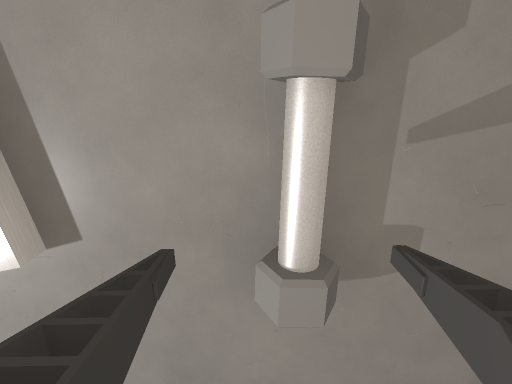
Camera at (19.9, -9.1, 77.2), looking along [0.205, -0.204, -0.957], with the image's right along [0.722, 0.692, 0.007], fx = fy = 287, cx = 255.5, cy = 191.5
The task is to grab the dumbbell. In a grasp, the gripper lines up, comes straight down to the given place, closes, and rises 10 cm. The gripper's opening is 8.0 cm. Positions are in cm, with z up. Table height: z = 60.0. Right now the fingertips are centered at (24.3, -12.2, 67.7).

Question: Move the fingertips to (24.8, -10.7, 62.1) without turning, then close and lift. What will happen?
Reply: It's held firmly, and lifts cleanly.

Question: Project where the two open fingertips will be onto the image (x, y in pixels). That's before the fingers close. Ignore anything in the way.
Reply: (224, 193) and (369, 191)

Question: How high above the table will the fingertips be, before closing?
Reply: 2.1 cm
